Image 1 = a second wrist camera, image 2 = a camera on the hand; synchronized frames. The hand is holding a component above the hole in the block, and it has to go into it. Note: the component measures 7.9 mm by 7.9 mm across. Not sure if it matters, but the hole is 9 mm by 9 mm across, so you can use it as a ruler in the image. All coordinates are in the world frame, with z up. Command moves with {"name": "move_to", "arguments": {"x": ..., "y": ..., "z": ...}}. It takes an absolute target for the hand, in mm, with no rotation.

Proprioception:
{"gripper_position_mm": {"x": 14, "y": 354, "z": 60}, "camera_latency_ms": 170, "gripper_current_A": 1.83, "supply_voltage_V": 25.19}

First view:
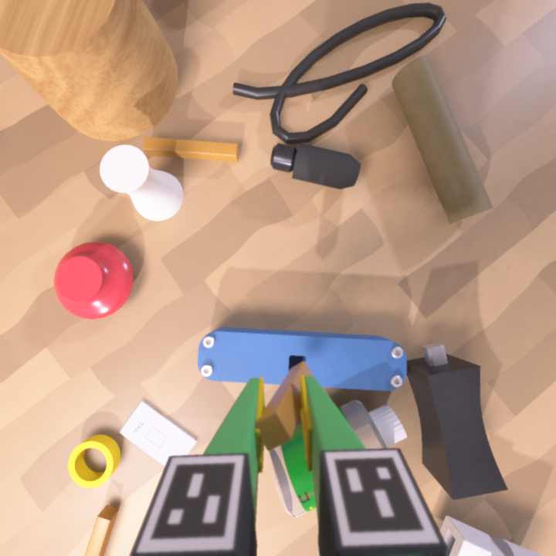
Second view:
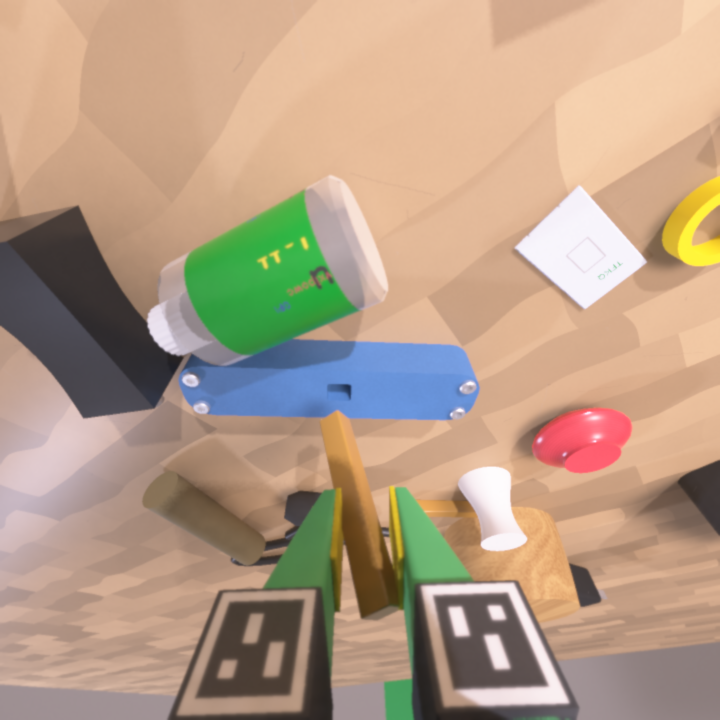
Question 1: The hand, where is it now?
{"x": 14, "y": 354, "z": 60}
